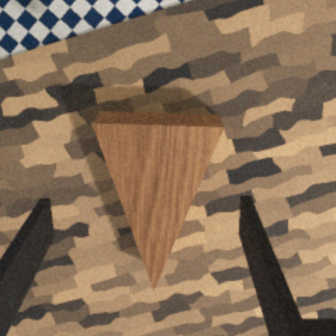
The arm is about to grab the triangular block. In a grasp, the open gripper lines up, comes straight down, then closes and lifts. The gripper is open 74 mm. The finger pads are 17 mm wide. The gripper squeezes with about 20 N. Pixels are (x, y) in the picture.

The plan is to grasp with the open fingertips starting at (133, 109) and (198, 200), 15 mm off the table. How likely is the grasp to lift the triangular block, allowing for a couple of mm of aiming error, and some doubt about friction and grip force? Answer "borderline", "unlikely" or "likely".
borderline
